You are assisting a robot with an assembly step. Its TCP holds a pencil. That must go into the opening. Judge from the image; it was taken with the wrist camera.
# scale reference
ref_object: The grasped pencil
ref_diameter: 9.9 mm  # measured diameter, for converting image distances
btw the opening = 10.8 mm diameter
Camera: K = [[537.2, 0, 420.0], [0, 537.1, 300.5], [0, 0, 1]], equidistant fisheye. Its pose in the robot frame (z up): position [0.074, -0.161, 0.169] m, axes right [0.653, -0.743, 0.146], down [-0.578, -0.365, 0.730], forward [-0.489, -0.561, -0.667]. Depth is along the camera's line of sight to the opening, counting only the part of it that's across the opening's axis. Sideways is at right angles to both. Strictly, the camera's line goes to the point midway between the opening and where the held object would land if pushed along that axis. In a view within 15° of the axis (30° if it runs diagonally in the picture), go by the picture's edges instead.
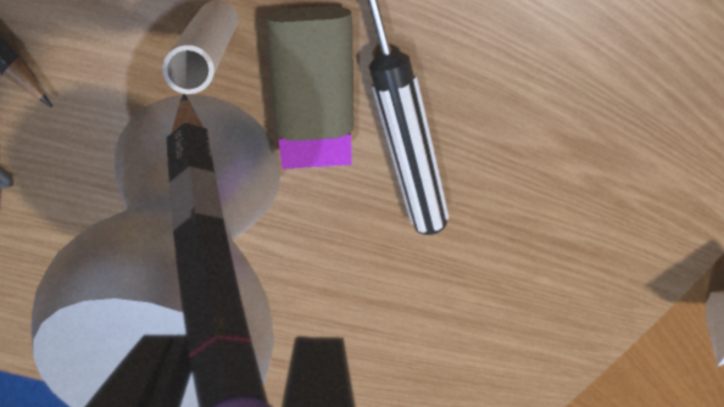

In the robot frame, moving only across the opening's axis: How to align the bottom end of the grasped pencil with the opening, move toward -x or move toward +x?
+x
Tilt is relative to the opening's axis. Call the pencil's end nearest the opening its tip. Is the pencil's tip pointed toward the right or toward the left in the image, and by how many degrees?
Toward the left, 14°
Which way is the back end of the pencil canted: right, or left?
It's canted right.
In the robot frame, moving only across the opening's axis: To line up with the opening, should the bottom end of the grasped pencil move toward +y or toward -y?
+y
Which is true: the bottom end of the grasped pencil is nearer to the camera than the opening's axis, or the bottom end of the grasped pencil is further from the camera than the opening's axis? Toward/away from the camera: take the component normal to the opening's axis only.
Further
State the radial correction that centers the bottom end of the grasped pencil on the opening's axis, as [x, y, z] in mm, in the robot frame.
[1.9, 2.2, 0.0]
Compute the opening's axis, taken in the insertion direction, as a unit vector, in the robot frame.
[0.00, 0.00, -1.00]
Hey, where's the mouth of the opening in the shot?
[187, 70]
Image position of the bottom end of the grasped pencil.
[183, 95]
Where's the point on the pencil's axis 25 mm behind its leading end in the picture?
[189, 150]
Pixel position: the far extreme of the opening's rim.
[178, 87]
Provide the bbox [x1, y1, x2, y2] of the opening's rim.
[167, 50, 208, 89]
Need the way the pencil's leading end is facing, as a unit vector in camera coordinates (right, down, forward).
[-0.38, -0.73, 0.56]
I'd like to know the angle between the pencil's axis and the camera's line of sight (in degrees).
27
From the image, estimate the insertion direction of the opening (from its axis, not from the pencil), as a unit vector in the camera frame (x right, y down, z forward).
[-0.15, -0.73, 0.67]
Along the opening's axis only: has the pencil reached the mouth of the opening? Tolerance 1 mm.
No
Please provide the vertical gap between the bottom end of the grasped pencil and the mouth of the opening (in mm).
9.2
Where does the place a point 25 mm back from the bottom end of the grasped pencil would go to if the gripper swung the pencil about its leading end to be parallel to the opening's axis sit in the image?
[158, 149]
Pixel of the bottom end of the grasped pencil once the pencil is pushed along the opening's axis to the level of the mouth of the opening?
[191, 79]
